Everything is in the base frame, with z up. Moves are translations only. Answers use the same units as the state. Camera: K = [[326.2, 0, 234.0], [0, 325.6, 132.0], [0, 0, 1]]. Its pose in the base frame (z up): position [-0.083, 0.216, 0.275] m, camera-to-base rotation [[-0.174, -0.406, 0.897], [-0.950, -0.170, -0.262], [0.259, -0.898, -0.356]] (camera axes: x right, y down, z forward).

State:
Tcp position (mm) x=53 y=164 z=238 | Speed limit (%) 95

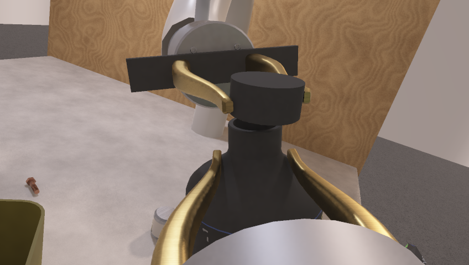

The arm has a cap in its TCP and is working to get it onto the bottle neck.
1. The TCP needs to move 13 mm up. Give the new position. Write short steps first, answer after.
Now at x=53 y=164 z=238
Move by x=0 y=0 z=13
x: 53 + 0 = 53
y: 164 + 0 = 164
z: 238 + 13 = 251
Final answer: x=53 y=164 z=251
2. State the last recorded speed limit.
95%
